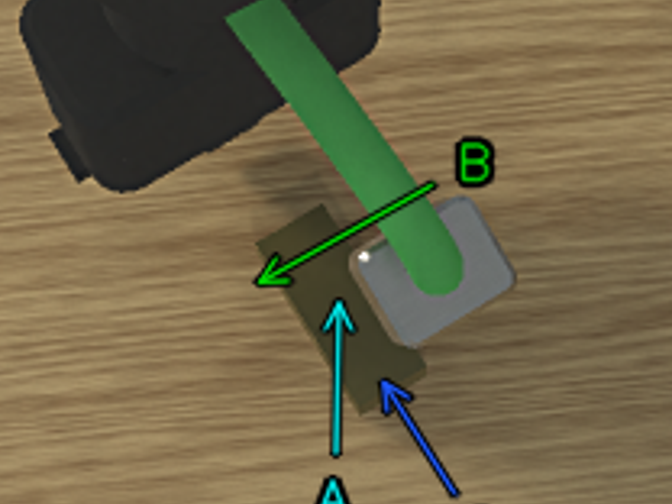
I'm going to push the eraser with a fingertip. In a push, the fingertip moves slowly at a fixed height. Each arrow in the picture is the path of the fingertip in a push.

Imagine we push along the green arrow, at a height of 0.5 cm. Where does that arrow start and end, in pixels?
From (432, 185) to (260, 282)

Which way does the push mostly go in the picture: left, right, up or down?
left

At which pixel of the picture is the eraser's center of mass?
(341, 309)

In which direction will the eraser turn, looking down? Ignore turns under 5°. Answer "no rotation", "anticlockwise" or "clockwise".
anticlockwise
